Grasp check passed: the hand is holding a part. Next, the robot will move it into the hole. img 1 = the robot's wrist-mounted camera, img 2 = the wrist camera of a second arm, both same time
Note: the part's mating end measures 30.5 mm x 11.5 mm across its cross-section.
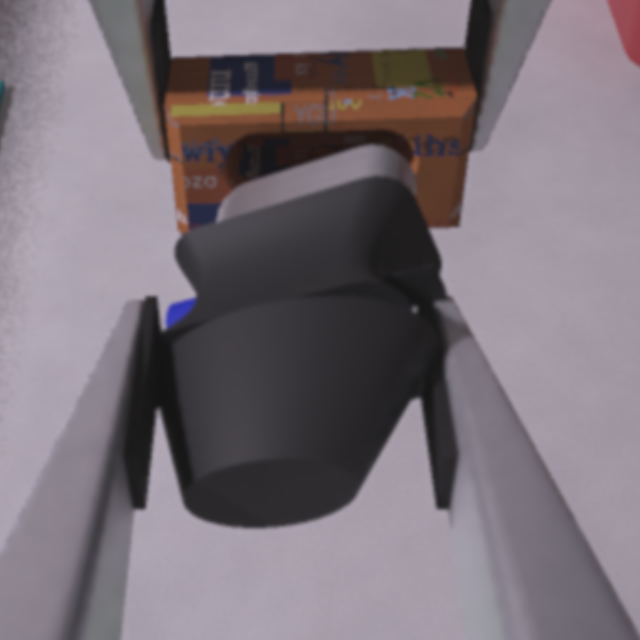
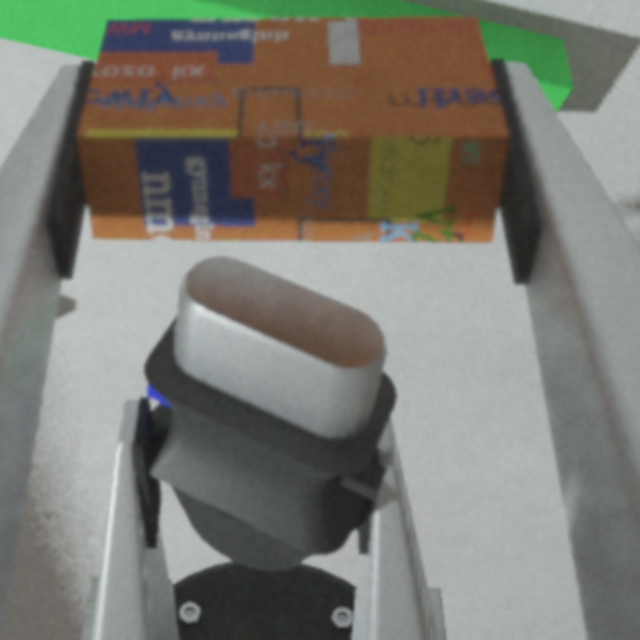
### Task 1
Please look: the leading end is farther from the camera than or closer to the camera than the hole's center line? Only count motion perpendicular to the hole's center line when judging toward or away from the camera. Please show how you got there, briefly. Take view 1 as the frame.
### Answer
View 1: leading end at (315, 194), hole at (319, 164)
View 2: leading end at (282, 309), hole at (290, 198)
Let g be the gap along the axis, d the offset away from view 1's camera, and s the offset to the right in view 1
s ≈ -0.8 mm
In view 1 it looks 4.3 mm out along the axis: 0.55 g + 0.84 d = 4.3
In view 2 it looks 15.2 mm out along the axis: 0.75 g - 0.66 d + 0.04 s = 15.2
Solving: g = 15.7 mm, d = -5.2 mm
Answer: Closer

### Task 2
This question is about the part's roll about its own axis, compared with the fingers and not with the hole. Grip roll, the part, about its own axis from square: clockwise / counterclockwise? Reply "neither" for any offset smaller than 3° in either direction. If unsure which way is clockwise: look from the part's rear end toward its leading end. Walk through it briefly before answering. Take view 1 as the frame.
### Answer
Across its leading end, its midline runs from (230, 220) to (407, 166)
Square in the fingers, that would run from (221, 189) to (412, 199)
So it's rolled about 23° counterclockwise
Answer: Counterclockwise

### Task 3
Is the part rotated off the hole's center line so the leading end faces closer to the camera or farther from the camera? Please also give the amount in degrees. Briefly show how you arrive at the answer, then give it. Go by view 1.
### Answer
If it were straight, the part would be seen about 35° from end-on
It's seen about 36° from end-on
Its rear end leans 36 - 35 = 1° farther from the camera, so its leading end points closer to the camera
Answer: Closer, 1°

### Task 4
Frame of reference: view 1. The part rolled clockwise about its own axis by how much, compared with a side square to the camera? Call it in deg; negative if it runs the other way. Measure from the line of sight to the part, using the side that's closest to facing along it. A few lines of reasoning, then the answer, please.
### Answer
Across its leading end, its midline runs from (230, 220) to (407, 166)
Square to the camera, that would run from (221, 180) to (411, 208)
So it's rolled about 30° counterclockwise
Answer: -30

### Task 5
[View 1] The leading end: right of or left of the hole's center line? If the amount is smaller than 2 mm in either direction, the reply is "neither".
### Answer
neither

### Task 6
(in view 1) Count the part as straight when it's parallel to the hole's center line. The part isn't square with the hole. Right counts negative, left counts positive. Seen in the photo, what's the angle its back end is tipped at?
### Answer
7°

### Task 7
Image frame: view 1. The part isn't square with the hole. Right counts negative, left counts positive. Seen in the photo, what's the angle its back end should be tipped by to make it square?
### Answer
-7°

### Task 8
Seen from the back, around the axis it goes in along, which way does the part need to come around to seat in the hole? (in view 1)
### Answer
Clockwise

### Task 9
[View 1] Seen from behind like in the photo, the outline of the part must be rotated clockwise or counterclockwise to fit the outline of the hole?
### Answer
clockwise
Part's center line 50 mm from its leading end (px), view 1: (275, 452)
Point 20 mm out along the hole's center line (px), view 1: (323, 239)
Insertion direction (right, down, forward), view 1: [0.05, -0.68, 0.73]
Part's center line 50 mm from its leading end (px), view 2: (247, 509)
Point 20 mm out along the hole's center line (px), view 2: (290, 303)
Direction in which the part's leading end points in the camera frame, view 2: [0.07, -0.79, -0.61]
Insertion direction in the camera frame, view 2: [-0.05, -0.80, -0.59]
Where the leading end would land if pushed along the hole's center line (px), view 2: (281, 225)
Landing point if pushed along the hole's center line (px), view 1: (312, 137)
